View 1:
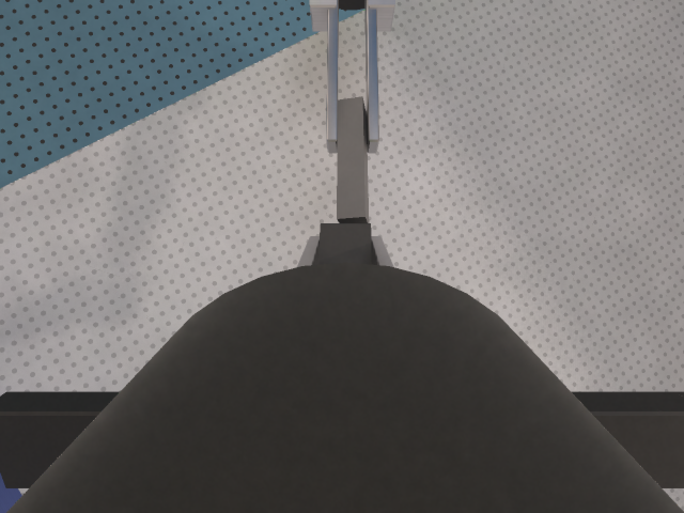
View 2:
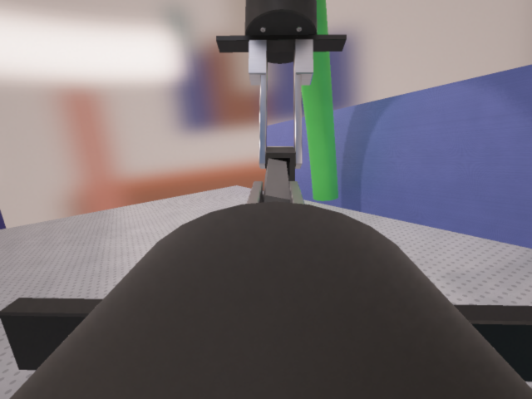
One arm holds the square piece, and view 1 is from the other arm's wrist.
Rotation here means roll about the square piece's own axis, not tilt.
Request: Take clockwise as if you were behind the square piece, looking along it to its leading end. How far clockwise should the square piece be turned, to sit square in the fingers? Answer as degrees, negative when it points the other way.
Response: -11
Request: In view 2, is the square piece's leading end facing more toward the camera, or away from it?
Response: away
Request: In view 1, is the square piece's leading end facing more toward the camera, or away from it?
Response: toward
